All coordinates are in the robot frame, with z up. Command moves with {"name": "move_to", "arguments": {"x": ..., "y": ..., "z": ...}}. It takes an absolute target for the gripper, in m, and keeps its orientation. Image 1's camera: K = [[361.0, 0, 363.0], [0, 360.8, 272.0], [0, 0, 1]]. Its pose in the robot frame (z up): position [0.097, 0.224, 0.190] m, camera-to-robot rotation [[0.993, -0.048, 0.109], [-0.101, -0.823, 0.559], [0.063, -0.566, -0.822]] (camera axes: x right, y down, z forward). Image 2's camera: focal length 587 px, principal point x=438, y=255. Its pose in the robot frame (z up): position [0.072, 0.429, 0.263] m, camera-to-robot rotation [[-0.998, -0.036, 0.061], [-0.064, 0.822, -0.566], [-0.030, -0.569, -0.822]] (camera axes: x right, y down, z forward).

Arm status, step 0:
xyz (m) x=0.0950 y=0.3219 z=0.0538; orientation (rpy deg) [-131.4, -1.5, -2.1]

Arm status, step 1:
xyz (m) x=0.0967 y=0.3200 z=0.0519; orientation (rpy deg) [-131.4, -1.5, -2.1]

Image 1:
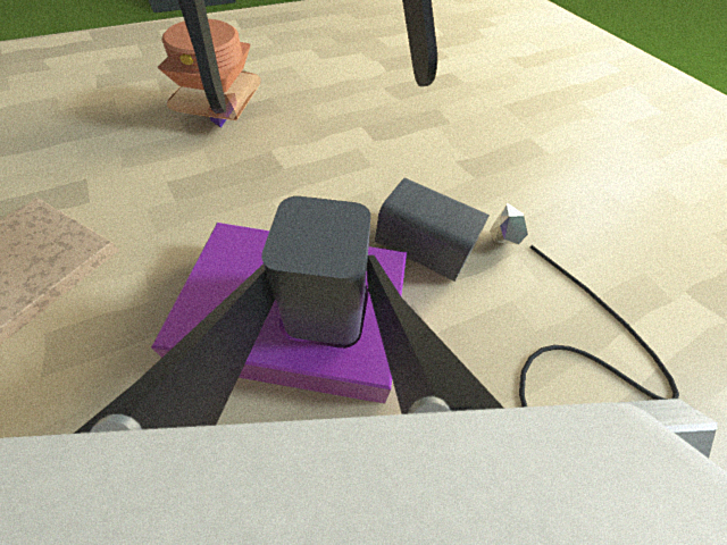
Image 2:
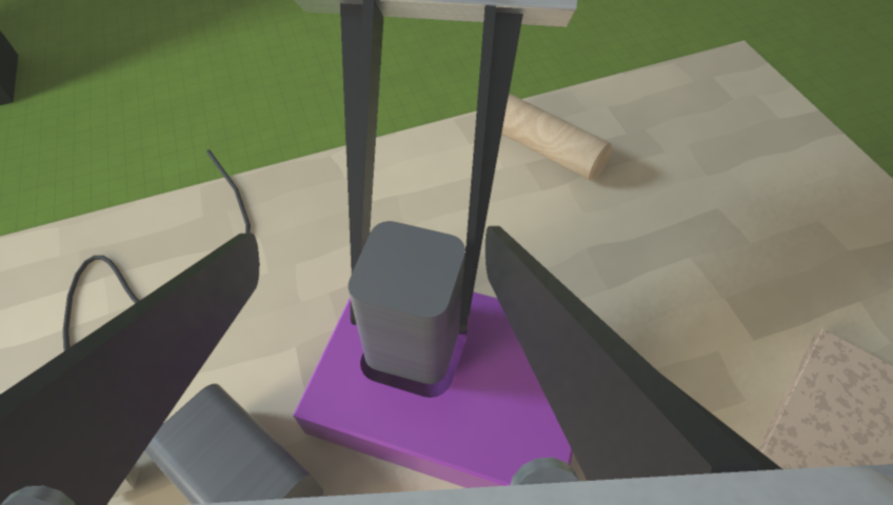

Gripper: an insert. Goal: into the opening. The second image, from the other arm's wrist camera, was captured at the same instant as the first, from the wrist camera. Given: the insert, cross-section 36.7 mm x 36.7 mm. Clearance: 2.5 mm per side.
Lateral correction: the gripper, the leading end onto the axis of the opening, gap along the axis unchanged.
{"name": "move_to", "arguments": {"x": 0.0963, "y": 0.3221, "z": 0.0519}}

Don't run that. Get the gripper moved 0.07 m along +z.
{"name": "move_to", "arguments": {"x": 0.0967, "y": 0.3200, "z": 0.1219}}

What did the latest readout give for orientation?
[-131.4, -1.5, -2.1]
